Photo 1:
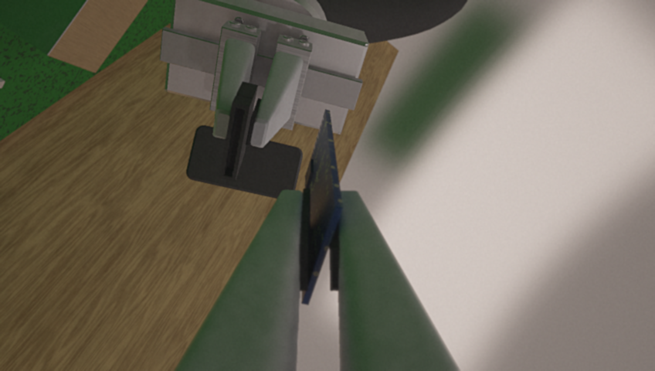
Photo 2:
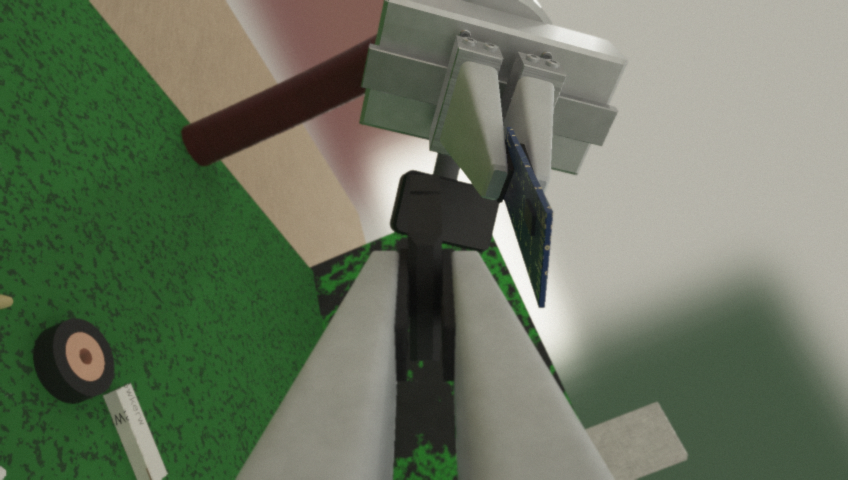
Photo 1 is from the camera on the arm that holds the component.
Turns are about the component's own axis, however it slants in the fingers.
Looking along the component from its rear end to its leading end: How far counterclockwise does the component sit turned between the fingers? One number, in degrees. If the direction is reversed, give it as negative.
-15.5
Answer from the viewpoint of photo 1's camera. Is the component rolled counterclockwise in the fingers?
no
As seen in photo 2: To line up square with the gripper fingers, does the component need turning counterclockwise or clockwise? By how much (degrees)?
clockwise, 15.5°
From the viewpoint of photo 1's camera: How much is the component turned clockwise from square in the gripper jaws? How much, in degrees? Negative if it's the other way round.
15.5
